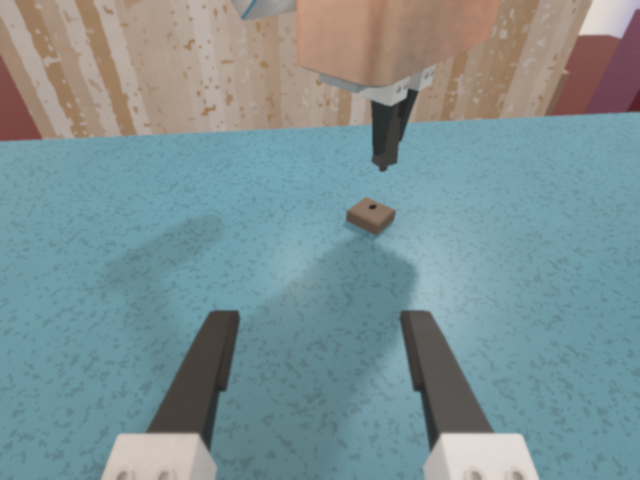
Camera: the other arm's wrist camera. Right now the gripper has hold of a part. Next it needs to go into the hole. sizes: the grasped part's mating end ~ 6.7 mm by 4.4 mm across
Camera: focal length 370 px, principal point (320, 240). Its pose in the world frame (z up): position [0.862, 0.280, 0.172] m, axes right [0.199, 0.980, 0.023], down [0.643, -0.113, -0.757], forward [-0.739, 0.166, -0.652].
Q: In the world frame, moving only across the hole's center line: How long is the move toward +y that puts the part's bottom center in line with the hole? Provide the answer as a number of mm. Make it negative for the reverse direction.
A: -5
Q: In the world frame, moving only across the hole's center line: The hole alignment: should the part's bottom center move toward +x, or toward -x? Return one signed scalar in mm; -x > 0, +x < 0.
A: -4
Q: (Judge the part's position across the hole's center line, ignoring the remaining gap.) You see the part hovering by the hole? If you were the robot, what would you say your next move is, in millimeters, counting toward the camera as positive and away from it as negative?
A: +6 mm
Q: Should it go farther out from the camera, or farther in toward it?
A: Farther in toward the camera, 6 mm.
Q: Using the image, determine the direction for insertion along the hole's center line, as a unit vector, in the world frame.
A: [0.00, 0.00, -1.00]
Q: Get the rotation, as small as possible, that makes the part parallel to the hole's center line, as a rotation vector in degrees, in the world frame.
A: [0, 0, 0]
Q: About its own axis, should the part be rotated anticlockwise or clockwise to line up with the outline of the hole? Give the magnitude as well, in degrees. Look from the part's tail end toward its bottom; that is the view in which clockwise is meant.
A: Unclear from this view: probably between 10 deg anticlockwise and 55 deg anticlockwise. A closer look or another angle would help.
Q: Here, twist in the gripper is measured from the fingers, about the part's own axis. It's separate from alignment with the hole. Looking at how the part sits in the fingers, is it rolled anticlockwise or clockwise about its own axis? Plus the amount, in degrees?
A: Hard to tell from this view: somewhere between 50 deg clockwise and 5 deg clockwise. A closer look or another angle would help.
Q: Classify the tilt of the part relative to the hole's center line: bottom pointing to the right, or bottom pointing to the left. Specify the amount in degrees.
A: 0 deg
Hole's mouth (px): (372, 206)
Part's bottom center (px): (382, 170)
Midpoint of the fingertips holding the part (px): (387, 147)
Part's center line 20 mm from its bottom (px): (386, 144)
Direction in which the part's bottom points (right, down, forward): [-0.02, 0.76, 0.65]
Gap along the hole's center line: 28 mm
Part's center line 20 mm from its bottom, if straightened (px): (386, 144)
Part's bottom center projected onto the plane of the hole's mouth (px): (377, 203)
